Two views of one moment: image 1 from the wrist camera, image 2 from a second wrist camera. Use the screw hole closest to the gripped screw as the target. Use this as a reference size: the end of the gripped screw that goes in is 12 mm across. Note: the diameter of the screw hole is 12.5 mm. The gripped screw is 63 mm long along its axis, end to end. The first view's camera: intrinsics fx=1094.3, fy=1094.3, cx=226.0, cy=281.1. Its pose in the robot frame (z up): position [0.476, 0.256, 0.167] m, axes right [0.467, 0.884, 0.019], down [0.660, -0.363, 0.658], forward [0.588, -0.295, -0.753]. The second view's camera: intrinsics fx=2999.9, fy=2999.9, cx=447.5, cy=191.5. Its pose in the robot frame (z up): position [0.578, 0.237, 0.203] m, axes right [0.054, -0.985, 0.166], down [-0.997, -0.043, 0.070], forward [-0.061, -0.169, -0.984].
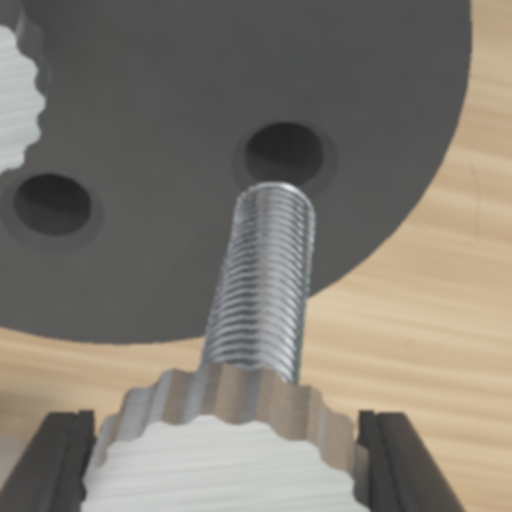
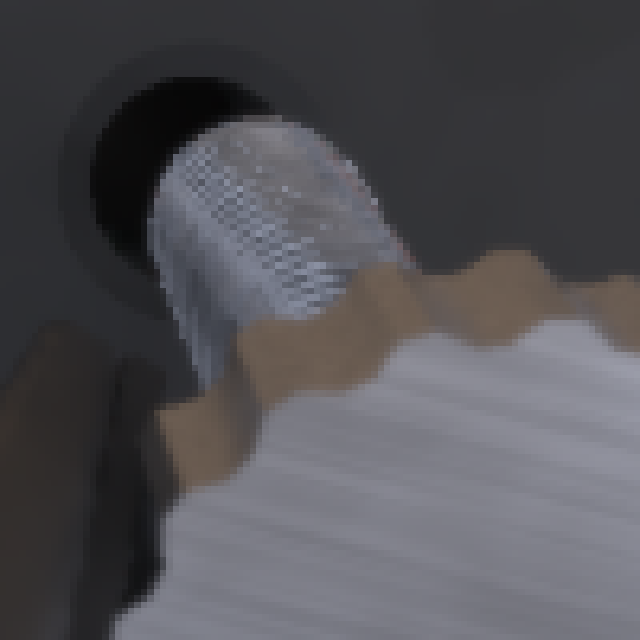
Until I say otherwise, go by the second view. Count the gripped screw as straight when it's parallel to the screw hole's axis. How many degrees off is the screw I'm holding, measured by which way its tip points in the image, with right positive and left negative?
-2.2°
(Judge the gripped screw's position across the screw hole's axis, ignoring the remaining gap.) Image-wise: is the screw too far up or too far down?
Too far down
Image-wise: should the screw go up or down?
Up
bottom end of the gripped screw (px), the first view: [274, 216]
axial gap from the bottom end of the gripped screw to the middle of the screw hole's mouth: 13.0 mm
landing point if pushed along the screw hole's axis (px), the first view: [270, 164]
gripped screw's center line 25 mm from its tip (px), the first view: [258, 312]
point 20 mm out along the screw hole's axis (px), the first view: [293, 246]
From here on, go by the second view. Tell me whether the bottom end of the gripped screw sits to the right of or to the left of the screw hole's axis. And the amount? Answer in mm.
2.0 mm right
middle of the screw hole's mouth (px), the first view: [284, 163]
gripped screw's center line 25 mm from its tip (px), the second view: [332, 366]
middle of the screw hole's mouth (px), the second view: [199, 183]
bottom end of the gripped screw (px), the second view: [256, 218]
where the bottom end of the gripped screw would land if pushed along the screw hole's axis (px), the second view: [233, 201]
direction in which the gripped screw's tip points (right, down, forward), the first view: [0.12, -0.53, 0.84]
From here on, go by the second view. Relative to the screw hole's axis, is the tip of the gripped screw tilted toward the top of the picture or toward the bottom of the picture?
up
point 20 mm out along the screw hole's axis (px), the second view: [232, 209]
